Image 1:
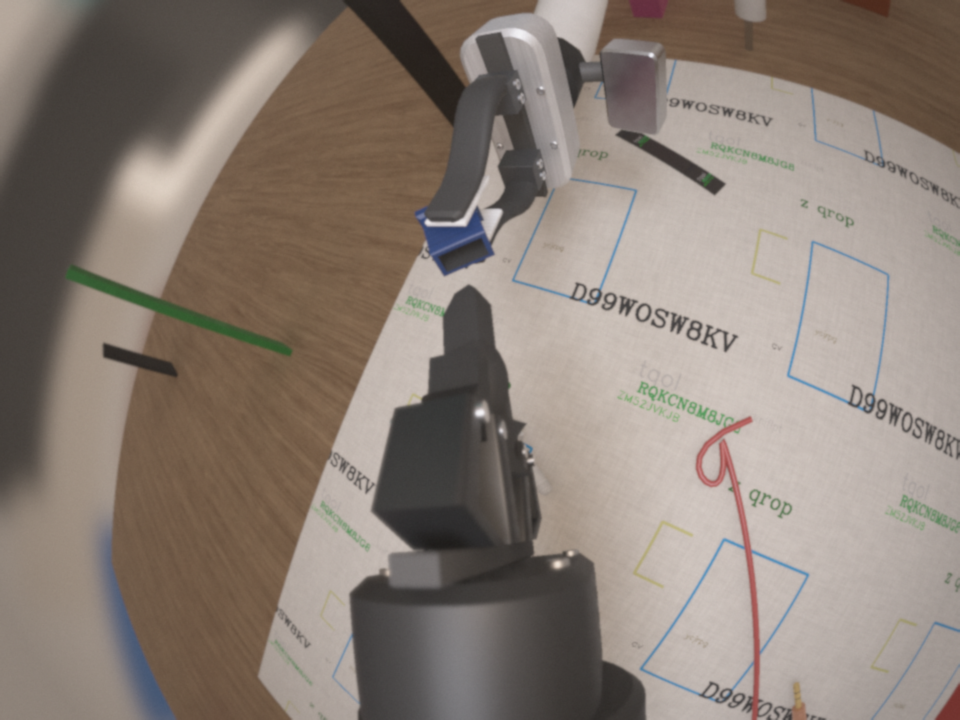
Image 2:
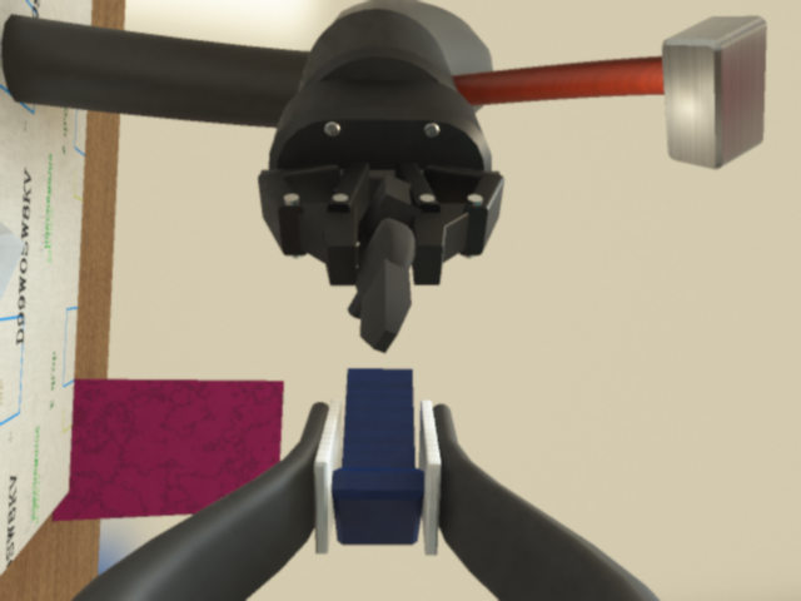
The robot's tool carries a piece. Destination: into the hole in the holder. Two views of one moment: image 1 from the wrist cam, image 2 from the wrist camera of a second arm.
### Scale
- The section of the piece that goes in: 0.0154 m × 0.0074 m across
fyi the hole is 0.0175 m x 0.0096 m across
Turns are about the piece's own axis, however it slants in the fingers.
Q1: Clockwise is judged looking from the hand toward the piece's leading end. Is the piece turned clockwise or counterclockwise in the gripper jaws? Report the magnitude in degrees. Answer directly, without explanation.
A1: Counterclockwise, 25.7 degrees
